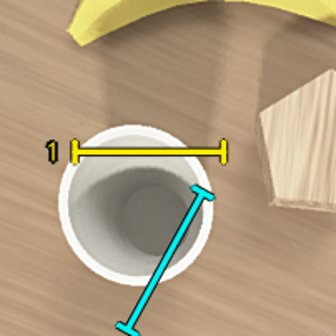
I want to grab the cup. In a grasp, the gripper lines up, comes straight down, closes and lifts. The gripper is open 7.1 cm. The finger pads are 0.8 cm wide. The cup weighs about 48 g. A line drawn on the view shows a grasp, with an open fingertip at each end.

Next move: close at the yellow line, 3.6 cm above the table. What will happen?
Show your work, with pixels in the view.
Open fingertips: [74, 151] and [223, 151]
Way in: clear.
The fingers overlap it by 5.2 cm from their tips.
They only catch its edge, so the first finger pushes it aside.
Answer: A finger catches its edge, and pushes it aside.
